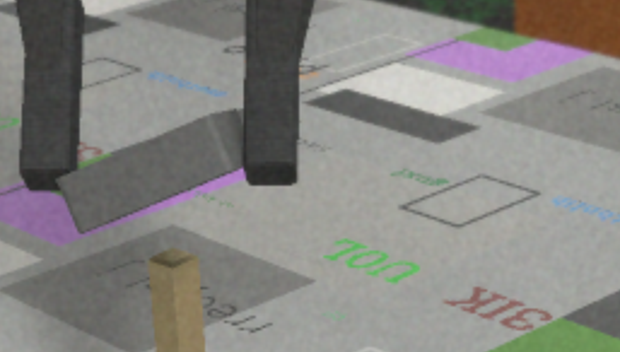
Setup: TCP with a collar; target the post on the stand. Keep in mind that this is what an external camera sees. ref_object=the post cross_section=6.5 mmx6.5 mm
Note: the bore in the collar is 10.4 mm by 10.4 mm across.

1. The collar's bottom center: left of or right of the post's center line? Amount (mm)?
0.6 mm right

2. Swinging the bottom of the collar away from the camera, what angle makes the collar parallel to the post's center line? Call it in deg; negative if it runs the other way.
+21

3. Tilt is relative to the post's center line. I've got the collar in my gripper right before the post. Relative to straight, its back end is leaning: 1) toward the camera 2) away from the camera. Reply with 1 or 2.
2

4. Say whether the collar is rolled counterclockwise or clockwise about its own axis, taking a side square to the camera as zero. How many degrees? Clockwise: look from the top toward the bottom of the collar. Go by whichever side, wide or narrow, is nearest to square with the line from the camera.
12° clockwise

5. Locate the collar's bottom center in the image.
(171, 197)

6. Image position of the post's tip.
(172, 254)

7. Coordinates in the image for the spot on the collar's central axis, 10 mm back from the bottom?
(149, 144)

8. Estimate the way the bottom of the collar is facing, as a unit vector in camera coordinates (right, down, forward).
[0.38, 0.92, 0.12]

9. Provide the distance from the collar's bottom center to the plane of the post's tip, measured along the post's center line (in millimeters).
10.6

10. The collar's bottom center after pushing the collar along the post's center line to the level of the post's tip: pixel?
(175, 252)

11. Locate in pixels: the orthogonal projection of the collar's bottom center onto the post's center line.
(168, 199)
